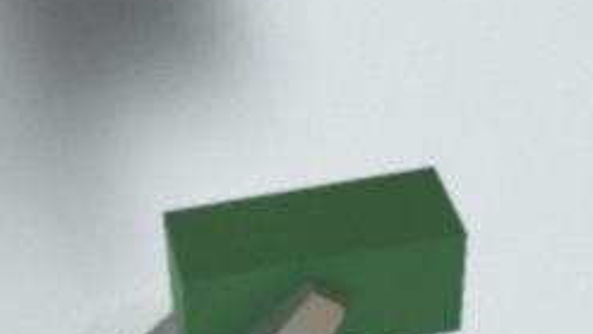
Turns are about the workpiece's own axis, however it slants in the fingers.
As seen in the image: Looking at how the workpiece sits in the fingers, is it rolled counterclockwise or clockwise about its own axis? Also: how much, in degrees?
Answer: Counterclockwise, 2°
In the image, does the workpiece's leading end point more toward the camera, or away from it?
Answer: Toward
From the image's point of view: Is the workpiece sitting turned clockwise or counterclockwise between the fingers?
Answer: Counterclockwise
